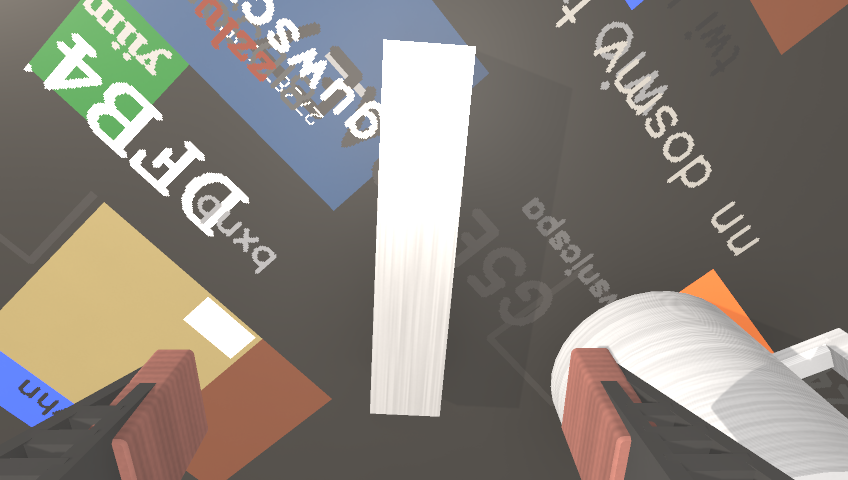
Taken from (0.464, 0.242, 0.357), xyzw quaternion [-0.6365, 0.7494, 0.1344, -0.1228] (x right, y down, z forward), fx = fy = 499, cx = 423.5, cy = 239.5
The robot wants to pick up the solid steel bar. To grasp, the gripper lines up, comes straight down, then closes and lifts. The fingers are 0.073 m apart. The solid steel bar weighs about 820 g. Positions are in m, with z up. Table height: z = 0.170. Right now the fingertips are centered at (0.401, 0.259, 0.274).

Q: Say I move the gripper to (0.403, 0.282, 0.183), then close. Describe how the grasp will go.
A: A finger hits the solid steel bar on the way in.
